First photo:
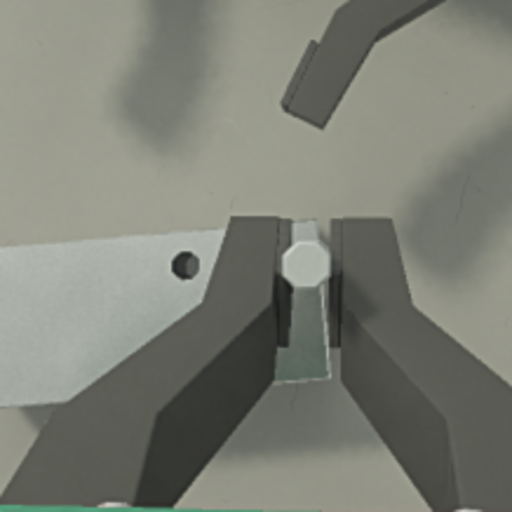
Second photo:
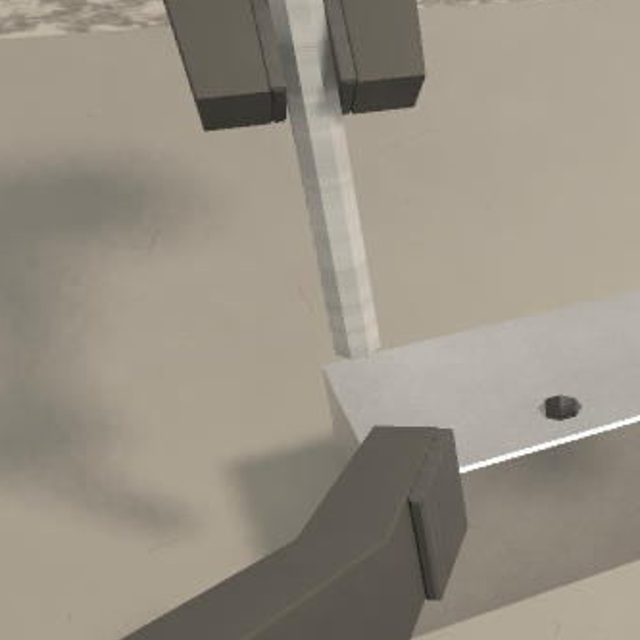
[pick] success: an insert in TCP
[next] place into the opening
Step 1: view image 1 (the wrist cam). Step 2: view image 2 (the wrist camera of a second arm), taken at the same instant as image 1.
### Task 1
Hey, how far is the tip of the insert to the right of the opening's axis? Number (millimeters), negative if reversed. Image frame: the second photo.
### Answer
-30.6

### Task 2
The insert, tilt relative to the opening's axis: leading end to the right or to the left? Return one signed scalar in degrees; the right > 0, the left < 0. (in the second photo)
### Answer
+0.9

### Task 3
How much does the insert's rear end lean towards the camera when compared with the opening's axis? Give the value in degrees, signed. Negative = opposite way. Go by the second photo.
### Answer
-2.8

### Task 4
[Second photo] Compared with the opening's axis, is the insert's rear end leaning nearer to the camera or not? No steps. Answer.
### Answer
no

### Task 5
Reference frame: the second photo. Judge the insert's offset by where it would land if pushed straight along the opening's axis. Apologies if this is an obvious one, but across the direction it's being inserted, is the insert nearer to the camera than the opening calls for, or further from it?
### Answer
nearer
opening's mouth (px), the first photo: (185, 265)
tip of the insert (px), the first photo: (313, 254)
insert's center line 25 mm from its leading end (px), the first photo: (311, 256)
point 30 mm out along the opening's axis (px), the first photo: (163, 263)
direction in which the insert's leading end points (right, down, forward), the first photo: [0.02, 0.05, 1.00]
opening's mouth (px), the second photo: (560, 407)
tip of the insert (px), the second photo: (357, 348)
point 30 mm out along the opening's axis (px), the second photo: (552, 254)
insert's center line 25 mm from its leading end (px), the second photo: (329, 195)
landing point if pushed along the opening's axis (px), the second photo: (375, 456)
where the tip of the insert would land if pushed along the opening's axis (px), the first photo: (315, 256)
